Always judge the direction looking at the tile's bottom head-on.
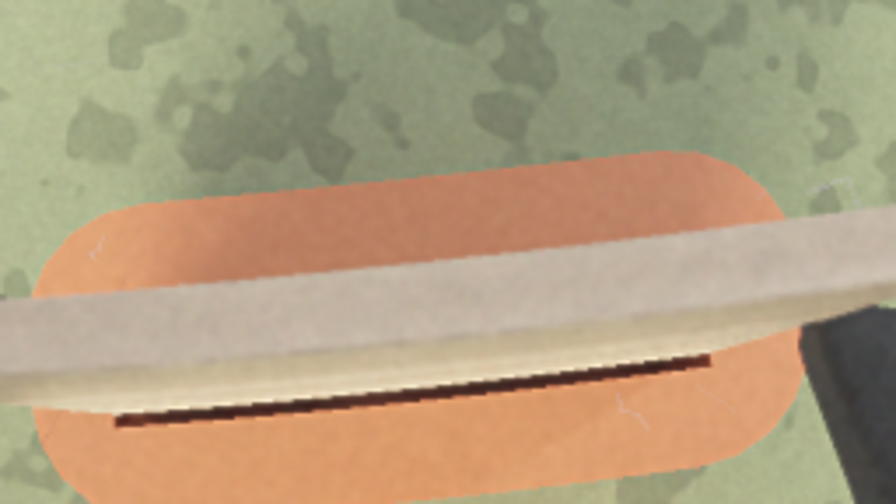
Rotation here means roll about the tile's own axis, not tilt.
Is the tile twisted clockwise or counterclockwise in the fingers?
clockwise
